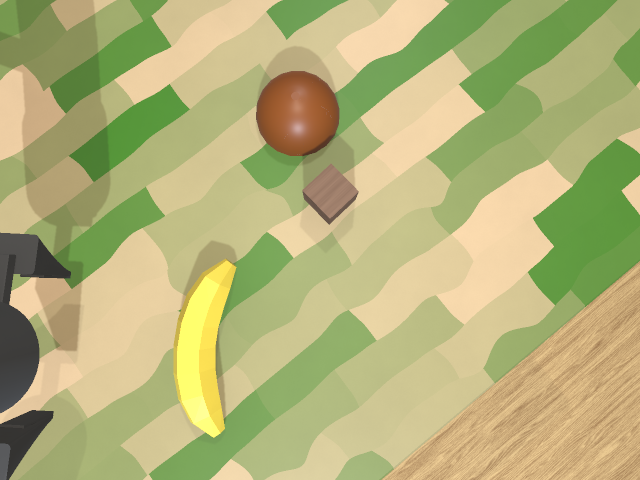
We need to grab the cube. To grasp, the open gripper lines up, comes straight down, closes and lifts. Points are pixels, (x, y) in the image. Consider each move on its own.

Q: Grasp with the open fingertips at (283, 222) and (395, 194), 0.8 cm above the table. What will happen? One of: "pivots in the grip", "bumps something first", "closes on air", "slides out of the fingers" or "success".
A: success

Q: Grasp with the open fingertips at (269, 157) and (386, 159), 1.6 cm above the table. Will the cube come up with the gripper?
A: No

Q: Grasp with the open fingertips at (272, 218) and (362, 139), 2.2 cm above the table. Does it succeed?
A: Yes.
